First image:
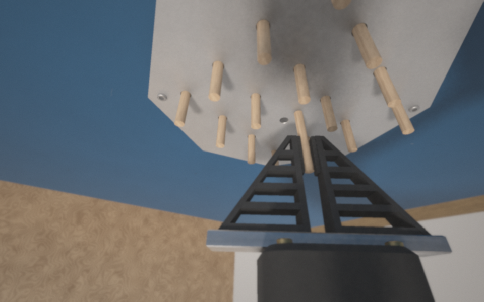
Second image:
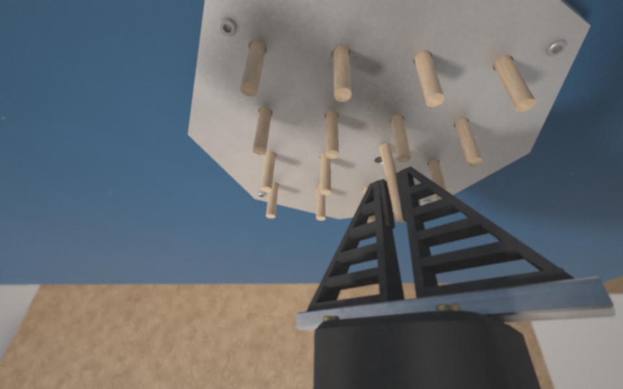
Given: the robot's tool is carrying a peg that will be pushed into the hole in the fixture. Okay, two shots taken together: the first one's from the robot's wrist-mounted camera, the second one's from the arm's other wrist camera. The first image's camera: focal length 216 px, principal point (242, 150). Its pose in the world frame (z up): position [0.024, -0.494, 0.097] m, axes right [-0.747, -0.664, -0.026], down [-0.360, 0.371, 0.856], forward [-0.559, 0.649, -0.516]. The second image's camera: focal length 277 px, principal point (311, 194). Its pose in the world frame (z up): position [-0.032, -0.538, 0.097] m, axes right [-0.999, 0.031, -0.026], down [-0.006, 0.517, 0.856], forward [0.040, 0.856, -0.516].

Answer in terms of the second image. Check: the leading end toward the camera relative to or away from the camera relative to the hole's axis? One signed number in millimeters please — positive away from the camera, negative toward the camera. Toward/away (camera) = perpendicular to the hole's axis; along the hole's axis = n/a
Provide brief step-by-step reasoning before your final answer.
The second image: leading end at (384, 146), hole at (379, 160)
The first image: leading end at (298, 113), hole at (283, 120)
Let g be the gap along the axis, d the offset away from the second image's camera, and s the offset to the right in the second image
s ≈ 2.8 mm
In the second image it looks -5.4 mm out along the axis: 0.8 g + 0.61 d - 0.01 s = -5.4
In the first image it looks 8.0 mm across the axis (right is positive): -0.63 d + 0.77 s = 8.0
Solving: g = 0.4 mm, d = -9.3 mm
Final answer: -9.3

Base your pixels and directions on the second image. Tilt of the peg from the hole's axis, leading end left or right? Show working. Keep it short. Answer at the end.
Leading end at (384, 146)
30 mm back along its center line: (399, 208)
If it were straight, that would be at (393, 208)
The difference has a component of 5.7 px right
At about 2.78 px/mm, that's 5.7 / 2.78 = 2.1 mm
Its rear end leans asin(2.1 / 30) = 4° that way, so its leading end points left
Final answer: left

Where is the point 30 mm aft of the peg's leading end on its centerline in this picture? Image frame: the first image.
(307, 162)

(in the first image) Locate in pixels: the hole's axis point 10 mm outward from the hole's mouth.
(285, 134)

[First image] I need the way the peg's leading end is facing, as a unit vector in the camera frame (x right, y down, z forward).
[-0.03, -0.88, 0.47]

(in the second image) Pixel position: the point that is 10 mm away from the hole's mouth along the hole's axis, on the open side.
(382, 178)

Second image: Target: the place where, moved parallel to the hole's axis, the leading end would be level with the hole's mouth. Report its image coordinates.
(384, 146)

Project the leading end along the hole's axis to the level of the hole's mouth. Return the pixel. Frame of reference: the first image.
(298, 112)
